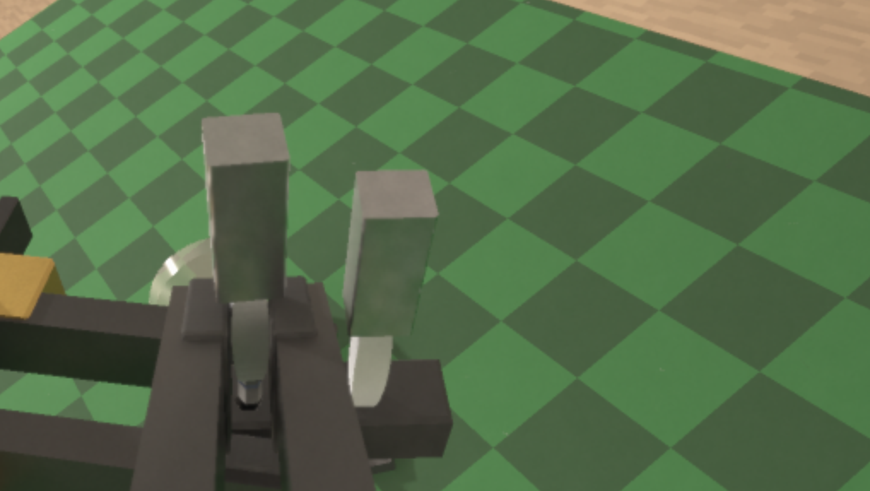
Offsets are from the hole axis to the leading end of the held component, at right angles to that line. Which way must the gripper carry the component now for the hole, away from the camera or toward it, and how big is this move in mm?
Away from the camera, 1.6 mm.
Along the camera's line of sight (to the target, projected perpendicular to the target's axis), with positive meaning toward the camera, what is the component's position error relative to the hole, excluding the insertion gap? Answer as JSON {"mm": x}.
{"mm": 1.6}
